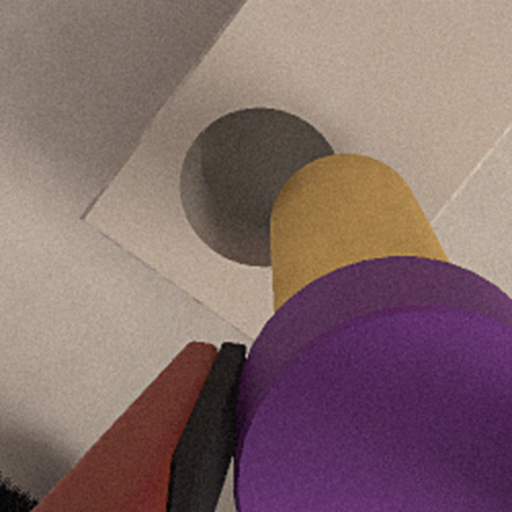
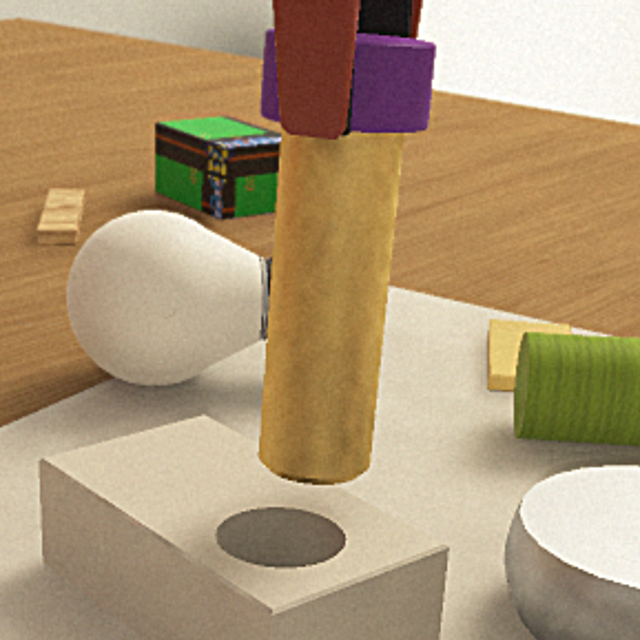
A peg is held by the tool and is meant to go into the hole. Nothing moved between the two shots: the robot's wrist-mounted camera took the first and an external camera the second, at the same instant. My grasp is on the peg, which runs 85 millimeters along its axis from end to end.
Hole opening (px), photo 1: (261, 188)
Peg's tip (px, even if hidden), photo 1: (345, 224)
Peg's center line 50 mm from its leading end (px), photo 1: (376, 337)
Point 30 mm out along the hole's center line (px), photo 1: (243, 236)
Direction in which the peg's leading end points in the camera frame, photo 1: [-0.13, -0.25, 0.96]
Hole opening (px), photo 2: (280, 536)
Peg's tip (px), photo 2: (313, 468)
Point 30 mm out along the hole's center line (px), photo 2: (286, 398)
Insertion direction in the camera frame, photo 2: [-0.04, 0.89, 0.46]
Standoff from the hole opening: 9.7 mm
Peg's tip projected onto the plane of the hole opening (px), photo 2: (311, 510)
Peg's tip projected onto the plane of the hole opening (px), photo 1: (346, 209)

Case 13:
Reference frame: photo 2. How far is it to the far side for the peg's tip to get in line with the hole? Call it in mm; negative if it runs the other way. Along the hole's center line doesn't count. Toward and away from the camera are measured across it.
-12.7

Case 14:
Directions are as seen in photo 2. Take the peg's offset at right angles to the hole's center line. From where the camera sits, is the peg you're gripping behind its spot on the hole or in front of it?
Behind

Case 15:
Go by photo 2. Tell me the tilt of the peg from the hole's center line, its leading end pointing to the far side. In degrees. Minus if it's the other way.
-5

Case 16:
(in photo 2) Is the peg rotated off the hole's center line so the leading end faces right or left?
Left

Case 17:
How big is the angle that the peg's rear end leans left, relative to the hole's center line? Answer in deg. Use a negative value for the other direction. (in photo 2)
-2

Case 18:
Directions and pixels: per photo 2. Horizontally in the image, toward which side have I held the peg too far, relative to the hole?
The right.

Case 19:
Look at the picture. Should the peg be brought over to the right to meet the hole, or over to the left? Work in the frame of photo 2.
left
